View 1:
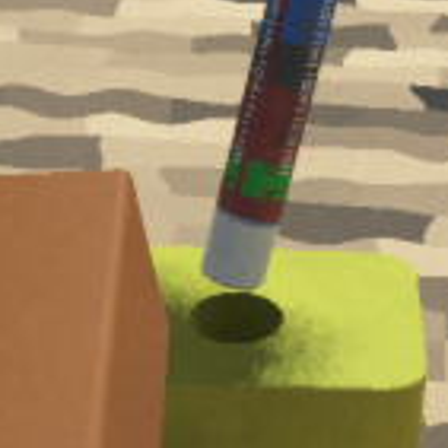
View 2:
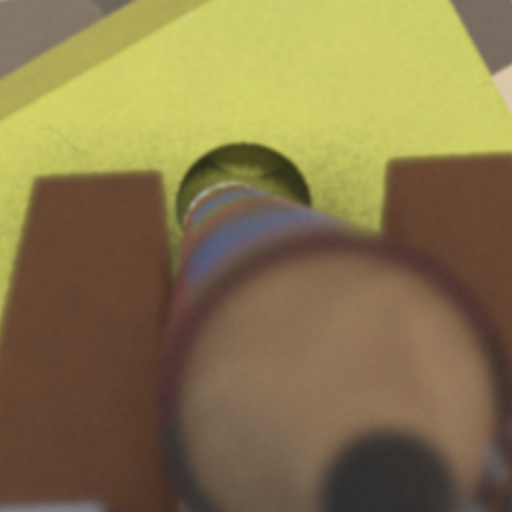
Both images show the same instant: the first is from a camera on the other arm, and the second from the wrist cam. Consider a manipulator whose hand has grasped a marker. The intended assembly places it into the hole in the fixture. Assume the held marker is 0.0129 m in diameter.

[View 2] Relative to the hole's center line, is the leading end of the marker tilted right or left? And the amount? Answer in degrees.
Left, 2 deg

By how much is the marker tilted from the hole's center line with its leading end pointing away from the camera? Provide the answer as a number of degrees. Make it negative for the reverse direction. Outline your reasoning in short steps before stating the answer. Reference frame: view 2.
If it were straight, the marker would be seen about 21° from end-on
It's seen about 3° from end-on
Its back end leans 21 - 3 = 18° toward the camera, so its leading end points away from the camera
Answer: 18

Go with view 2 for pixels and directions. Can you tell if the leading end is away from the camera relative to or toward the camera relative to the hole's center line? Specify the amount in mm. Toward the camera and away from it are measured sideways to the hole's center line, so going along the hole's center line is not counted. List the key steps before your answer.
View 2: leading end at [232, 232], hole at [243, 207]
View 1: leading end at [231, 279], hole at [236, 317]
Let g be the gap along the axis, d the offset away from view 2's camera, and s the offset to the right in view 2
s ≈ -1.1 mm
In view 2 it looks 3.4 mm out along the axis: 0.34 g + 0.94 d + 0.01 s = 3.4
In view 1 it looks 7.2 mm out along the axis: 0.83 g - 0.44 d - 0.33 s = 7.2
Solving: g = 8.5 mm, d = 0.5 mm
Answer: Away, 0.5 mm

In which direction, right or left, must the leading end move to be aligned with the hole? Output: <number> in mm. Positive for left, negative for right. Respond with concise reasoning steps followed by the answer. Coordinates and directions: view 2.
Leading end at [232, 232], hole at [243, 207]
Gap along the axis ≈ 8.5 mm
Pushed straight in, it lands at [235, 209]
Its miss has a component of 8.4 px left
Scale that way ≈ 7.39 px/mm
Offset = 8.4 / 7.39 = 1.1 mm
Answer: -1.1
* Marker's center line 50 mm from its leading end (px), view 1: [293, 33]
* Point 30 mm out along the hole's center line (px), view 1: [239, 183]
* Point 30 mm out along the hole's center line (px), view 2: [236, 296]
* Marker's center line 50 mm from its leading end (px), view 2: [248, 259]
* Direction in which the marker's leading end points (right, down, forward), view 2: [0.02, 0.00, 1.00]
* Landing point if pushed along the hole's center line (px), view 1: [230, 316]

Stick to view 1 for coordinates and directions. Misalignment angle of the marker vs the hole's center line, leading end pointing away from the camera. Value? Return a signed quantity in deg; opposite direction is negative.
-14

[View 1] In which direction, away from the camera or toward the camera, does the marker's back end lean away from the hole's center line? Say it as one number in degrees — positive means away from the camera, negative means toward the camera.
14

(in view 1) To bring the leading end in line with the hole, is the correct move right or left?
Right

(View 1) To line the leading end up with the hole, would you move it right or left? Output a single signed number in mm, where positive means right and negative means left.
1.2
